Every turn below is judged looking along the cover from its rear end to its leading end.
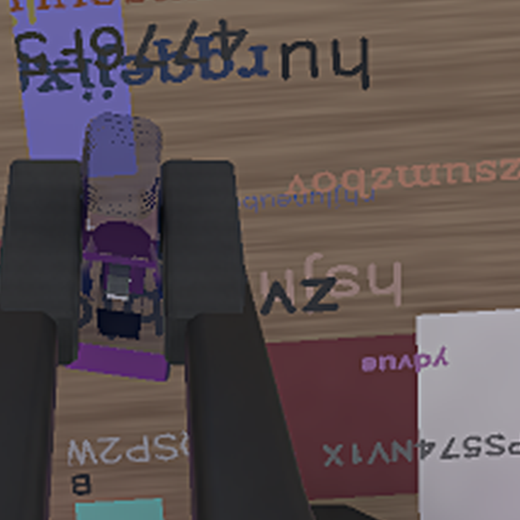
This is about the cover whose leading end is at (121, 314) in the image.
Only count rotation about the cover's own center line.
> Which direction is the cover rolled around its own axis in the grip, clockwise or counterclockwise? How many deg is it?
Clockwise, 6.8°

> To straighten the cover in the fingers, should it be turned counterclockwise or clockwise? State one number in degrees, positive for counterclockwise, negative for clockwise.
+6.8
